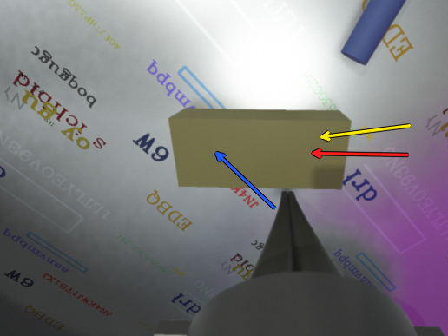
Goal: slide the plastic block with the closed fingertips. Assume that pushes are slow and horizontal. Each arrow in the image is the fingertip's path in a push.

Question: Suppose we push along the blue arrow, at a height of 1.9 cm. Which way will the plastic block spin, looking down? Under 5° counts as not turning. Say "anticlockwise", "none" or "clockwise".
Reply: clockwise
